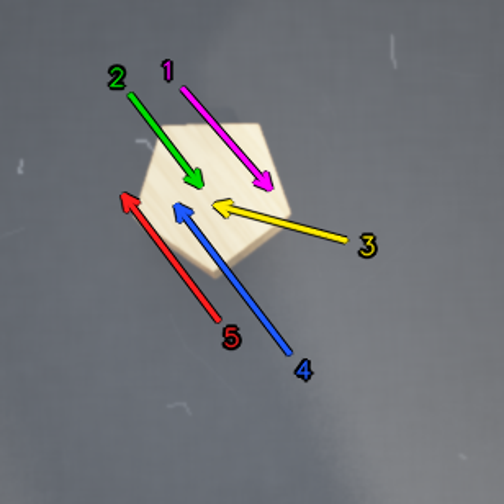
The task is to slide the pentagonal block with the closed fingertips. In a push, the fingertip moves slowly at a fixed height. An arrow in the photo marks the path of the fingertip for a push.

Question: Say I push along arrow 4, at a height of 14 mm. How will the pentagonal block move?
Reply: It slides, and turns clockwise by about 50° (seen from above).
